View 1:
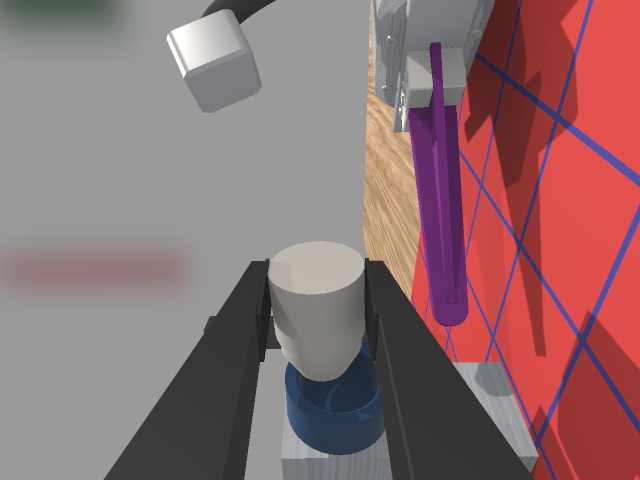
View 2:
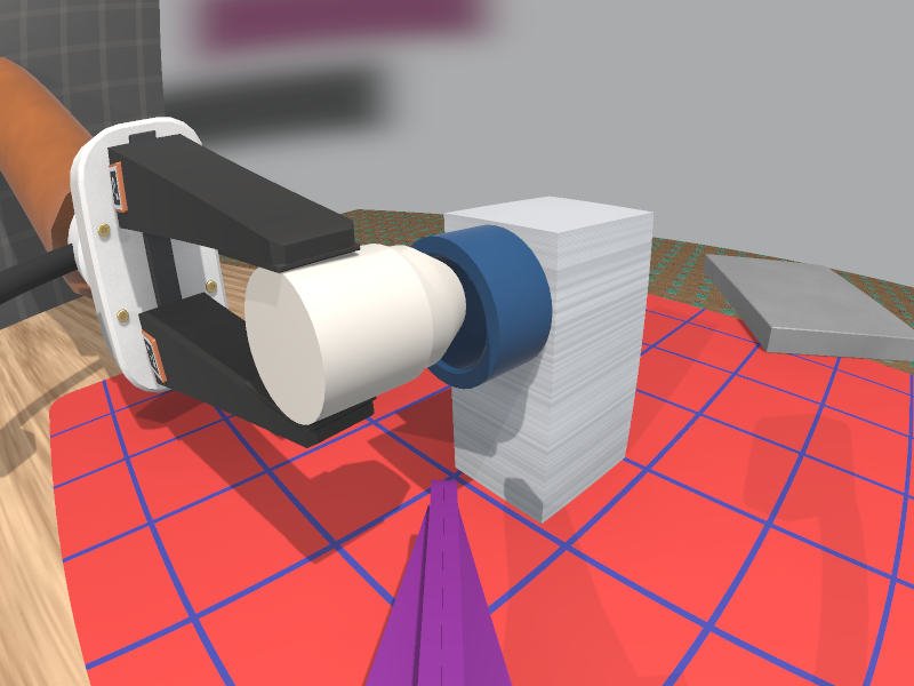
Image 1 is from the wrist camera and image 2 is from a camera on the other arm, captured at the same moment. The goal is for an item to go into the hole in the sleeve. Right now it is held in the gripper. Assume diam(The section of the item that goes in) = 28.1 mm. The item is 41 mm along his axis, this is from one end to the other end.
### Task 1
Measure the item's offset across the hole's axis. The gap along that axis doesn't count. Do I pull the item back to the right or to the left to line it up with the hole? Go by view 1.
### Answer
right

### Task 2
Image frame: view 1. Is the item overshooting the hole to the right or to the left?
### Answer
left

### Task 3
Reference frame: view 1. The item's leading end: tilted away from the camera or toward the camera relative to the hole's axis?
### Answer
Toward

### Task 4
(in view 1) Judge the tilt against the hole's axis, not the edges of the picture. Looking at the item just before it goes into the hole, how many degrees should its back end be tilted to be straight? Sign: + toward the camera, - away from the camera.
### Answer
+6°

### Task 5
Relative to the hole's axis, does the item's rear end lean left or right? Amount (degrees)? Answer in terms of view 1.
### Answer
Left, 4°

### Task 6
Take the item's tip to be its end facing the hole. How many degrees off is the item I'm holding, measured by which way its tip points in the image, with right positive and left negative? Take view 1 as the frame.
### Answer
4°

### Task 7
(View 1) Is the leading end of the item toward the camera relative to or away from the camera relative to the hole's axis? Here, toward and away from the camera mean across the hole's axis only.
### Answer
Away

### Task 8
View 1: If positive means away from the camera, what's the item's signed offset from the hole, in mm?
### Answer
+2.6 mm
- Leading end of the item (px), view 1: (322, 361)
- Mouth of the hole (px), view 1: (339, 375)
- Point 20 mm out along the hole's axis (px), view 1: (340, 336)
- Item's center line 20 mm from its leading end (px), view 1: (319, 318)
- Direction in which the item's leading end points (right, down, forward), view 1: [0.06, 0.87, 0.49]
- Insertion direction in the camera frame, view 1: [0.00, 0.81, 0.58]
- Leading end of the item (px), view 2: (436, 298)
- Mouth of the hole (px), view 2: (443, 314)
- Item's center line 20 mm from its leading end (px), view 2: (368, 319)
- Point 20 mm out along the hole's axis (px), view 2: (374, 337)
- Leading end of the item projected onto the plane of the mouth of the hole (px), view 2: (449, 294)
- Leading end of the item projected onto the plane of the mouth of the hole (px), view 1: (322, 369)
